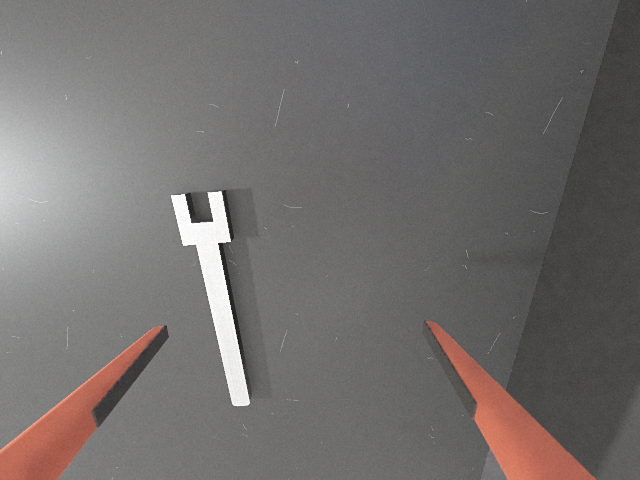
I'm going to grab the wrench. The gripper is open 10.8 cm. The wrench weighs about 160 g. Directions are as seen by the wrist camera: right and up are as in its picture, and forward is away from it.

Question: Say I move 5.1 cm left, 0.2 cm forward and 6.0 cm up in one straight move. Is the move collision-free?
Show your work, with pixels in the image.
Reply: Path of the gripper's tip: [295, 328] to [178, 189]
Height above the table: 7.3 cm to 5.2 cm
Nothing is in the way.
Answer: Yes

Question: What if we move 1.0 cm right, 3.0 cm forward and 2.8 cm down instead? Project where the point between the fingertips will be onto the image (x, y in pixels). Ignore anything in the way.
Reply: [319, 363]

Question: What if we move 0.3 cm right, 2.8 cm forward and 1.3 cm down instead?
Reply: [305, 337]

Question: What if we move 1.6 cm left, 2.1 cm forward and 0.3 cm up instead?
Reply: [267, 310]

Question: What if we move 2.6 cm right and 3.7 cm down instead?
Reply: [357, 416]

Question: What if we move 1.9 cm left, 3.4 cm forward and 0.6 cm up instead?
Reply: [266, 298]

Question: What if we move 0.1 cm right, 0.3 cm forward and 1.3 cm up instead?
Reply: [297, 297]

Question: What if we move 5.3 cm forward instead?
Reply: [303, 301]
